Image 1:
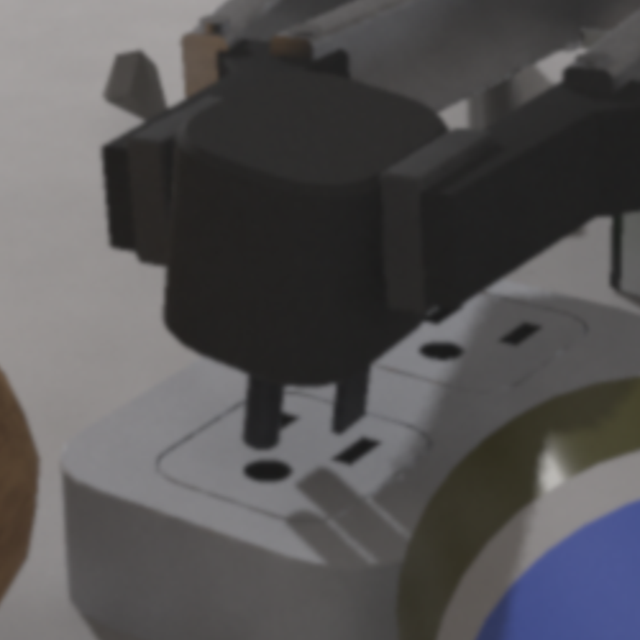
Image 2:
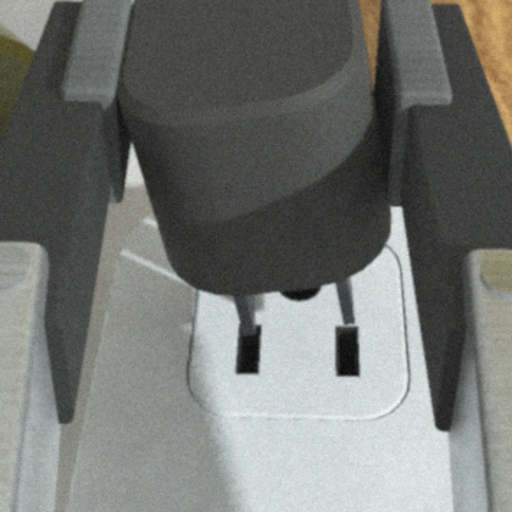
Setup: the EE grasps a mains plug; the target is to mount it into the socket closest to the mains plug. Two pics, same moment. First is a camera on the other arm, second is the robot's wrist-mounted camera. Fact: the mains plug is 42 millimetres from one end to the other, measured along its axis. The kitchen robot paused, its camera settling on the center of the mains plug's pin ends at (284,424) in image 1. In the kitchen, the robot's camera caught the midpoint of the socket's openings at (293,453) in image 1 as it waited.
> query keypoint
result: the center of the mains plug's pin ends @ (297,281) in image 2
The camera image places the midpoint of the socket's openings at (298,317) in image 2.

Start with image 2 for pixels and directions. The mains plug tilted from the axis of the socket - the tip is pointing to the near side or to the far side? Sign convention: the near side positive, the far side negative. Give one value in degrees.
1

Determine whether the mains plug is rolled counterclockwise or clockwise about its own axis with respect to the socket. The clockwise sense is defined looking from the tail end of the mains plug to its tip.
Counterclockwise

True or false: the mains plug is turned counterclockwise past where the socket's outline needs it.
True

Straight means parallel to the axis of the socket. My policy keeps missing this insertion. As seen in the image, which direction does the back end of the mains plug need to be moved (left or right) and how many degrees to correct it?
Right, 7 degrees

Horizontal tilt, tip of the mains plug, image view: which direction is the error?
Right

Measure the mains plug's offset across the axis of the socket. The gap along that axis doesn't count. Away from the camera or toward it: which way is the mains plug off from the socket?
away

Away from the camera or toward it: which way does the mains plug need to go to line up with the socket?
toward
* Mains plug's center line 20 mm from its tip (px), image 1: (298,287)
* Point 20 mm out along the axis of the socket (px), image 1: (290,311)
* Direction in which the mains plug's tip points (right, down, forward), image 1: [-0.03, 0.92, 0.40]
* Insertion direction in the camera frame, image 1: [0.06, 0.95, 0.31]
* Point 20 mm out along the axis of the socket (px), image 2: (293,208)
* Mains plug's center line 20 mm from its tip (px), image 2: (272,168)
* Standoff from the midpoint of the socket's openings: 5 mm
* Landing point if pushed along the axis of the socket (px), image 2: (298,306)
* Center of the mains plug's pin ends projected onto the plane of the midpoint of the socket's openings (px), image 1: (285,458)

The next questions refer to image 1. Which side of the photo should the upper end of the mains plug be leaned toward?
The left.

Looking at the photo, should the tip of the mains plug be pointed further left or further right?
It should be pointed further right.

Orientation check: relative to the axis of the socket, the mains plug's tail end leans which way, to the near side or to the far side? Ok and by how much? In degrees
5° to the near side

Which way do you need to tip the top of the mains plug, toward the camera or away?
away

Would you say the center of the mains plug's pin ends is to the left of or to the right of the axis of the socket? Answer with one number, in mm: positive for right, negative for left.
-1

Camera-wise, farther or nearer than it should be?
Nearer
